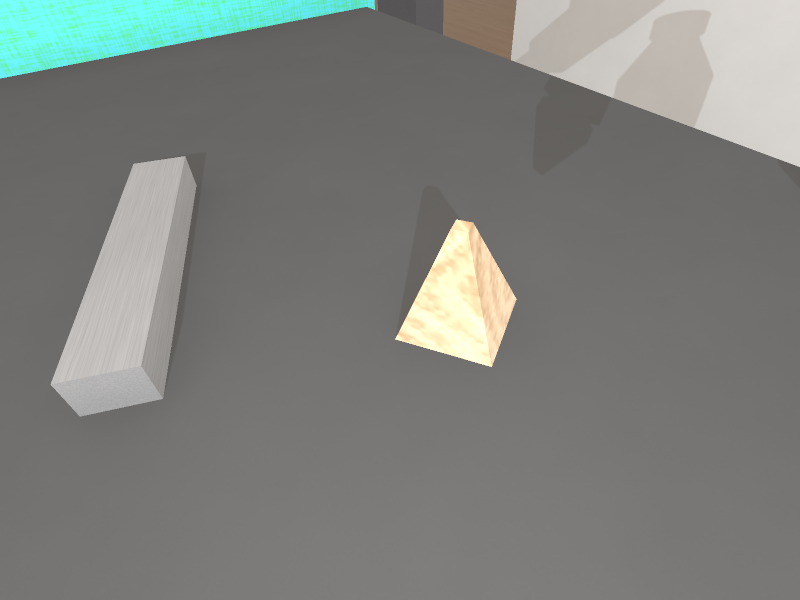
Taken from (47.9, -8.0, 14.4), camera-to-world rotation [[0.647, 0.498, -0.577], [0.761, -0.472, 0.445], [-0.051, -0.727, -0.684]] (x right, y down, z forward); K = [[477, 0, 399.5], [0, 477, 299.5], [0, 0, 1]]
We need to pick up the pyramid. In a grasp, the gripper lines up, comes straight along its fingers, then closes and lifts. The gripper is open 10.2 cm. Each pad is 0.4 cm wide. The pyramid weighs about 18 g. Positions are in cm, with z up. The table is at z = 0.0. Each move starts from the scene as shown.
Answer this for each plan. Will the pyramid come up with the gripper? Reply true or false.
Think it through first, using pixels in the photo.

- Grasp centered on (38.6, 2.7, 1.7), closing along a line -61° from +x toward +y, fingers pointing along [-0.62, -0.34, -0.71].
Open fingertips: (430, 389) and (498, 219)
Their height above the table: 1.7 cm
Way in: clear.
The fingers overlap it by 1.1 cm from their tips.
Width at the pads: 2.8 cm
Once gripped, the pads press on it about 20° from head-on.
Weight: about 18 g
Center of mass: (458, 294)
The pads can hold that.
Answer: true

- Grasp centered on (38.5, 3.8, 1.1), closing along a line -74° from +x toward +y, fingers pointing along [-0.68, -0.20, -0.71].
Open fingertips: (421, 370) and (533, 225)
Their height above the table: 1.1 cm
Way in: clear.
The fingers overlap it by 1.4 cm from their tips.
Width at the pads: 3.3 cm
Once gripped, the pads press on it about 25° from head-on.
Weight: about 18 g
Center of mass: (458, 294)
The pads can hold that.
Answer: true

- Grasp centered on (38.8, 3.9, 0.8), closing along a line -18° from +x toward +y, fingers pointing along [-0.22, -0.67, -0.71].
Open fingertips: (439, 229) and (567, 383)
Their height above the table: 0.8 cm
Way in: clear.
The fingers overlap it by 0.8 cm from their tips.
They meet a corner or a slope.
That's too steep for friction to hold.
Answer: false

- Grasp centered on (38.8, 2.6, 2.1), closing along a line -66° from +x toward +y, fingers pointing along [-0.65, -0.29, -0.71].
Open fingertips: (417, 384) and (508, 216)
Their height above the table: 2.1 cm
Way in: clear.
The fingers overlap it by 0.9 cm from their tips.
Width at the pads: 2.5 cm
Once gripped, the pads press on it about 20° from head-on.
Weight: about 18 g
Center of mass: (458, 294)
The pads can hold that.
Answer: true

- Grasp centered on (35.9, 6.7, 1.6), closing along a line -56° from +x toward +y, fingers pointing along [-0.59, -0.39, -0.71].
Open fingertips: (468, 294) and (501, 169)
Their height above the table: 1.6 cm
Way in: a finger hits the pyramid at (486, 280).
Answer: false

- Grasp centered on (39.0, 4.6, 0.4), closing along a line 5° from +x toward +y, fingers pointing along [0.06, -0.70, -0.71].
Open fingertips: (419, 247) and (619, 356)
Their height above the table: 0.4 cm
Way in: clear.
The fingers overlap it by 0.3 cm from their tips.
They meet a corner or a slope.
That's too steep for friction to hold.
Answer: false
